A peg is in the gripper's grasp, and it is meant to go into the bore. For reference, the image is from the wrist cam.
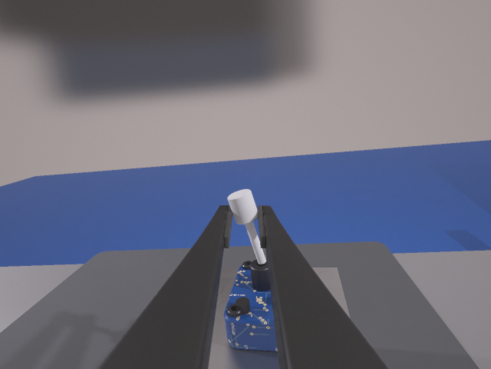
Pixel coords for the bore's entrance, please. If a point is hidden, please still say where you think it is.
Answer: (261, 263)

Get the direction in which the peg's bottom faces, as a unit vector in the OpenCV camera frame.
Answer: [0.31, 0.92, 0.23]

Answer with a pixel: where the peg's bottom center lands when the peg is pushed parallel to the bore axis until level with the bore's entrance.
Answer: (262, 263)

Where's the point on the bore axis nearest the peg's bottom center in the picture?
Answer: (261, 262)

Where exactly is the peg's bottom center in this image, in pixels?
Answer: (262, 262)

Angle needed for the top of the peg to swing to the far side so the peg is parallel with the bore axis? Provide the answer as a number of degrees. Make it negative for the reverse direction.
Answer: -1

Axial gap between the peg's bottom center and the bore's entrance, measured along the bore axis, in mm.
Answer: 0.5 mm

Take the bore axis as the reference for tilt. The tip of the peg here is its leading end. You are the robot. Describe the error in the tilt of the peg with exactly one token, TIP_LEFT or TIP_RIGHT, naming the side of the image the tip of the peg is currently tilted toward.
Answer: TIP_RIGHT

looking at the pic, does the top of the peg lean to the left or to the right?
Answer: left

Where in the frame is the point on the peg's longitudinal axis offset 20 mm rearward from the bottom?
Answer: (250, 227)

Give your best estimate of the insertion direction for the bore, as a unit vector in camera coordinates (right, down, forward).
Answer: [0.10, 0.96, 0.26]
